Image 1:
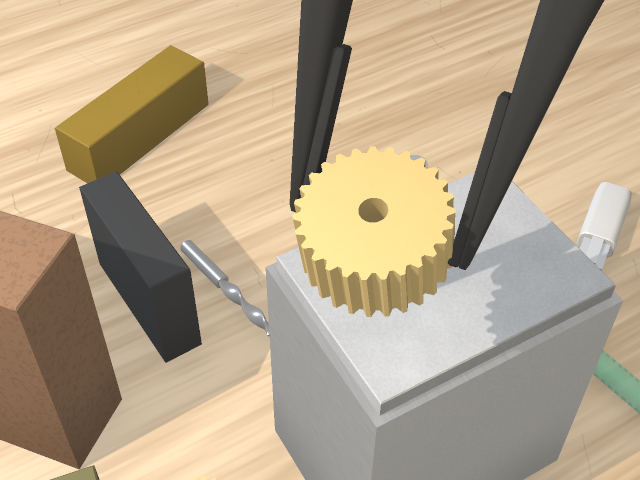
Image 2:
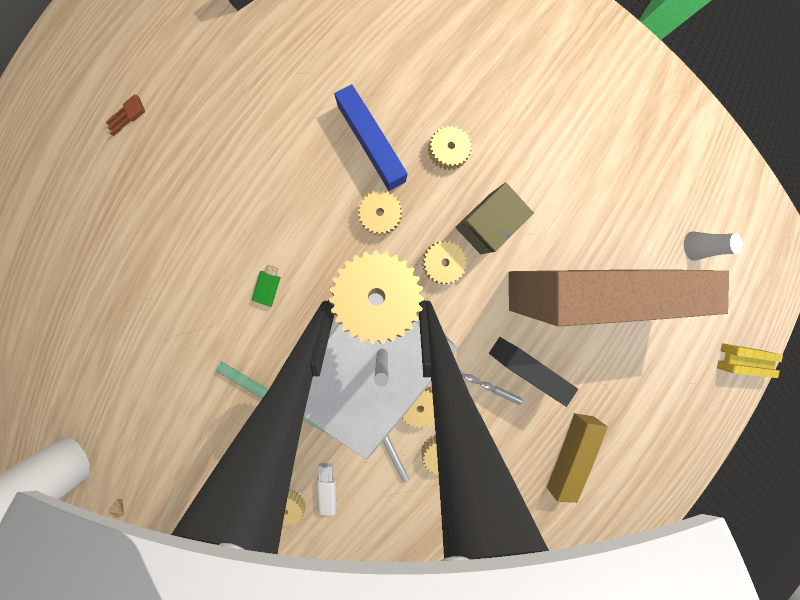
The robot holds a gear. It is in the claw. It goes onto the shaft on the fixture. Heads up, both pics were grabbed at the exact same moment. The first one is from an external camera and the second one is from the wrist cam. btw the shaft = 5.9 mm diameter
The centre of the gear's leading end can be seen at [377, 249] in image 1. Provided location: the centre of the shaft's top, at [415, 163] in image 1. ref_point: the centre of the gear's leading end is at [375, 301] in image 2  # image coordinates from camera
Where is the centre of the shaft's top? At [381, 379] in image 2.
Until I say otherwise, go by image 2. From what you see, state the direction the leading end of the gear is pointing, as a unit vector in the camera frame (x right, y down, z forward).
[-0.08, 0.10, 0.99]

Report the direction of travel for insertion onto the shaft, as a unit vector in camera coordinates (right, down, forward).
[-0.04, -0.07, 1.00]

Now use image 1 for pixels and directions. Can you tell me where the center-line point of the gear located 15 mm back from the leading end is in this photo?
[373, 211]

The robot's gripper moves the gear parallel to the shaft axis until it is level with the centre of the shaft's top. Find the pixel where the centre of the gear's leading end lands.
[376, 259]

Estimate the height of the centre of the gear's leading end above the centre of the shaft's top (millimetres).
3.2 mm

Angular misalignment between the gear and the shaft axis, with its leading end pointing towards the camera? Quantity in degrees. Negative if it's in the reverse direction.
-9

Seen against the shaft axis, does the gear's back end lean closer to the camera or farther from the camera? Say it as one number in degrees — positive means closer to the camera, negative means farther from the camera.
9

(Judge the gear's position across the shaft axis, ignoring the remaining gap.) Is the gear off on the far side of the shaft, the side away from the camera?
No

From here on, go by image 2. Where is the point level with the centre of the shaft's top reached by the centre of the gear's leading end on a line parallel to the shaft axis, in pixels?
[375, 300]

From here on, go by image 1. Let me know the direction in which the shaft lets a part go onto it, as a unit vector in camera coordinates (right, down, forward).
[-0.01, 0.66, 0.75]

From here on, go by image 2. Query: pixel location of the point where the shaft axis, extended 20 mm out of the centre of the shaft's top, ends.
[380, 394]

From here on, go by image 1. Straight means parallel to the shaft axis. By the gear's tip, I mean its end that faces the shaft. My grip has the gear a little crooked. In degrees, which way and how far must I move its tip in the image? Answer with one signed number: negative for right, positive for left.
5°

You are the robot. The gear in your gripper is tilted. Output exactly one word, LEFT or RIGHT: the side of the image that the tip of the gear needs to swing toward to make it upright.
LEFT

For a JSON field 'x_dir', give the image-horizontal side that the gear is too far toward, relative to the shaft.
left

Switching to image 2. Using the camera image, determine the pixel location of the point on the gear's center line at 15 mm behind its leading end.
[376, 296]

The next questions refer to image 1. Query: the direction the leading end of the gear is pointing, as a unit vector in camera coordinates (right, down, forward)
[0.11, 0.54, 0.83]

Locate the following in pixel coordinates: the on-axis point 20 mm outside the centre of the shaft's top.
[423, 99]

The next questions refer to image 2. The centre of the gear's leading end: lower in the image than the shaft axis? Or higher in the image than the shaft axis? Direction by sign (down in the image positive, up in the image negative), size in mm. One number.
-32.4

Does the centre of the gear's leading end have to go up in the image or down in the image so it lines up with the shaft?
down

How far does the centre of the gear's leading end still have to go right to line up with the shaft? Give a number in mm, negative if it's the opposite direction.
1.9

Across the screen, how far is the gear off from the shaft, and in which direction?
1.9 mm to the left
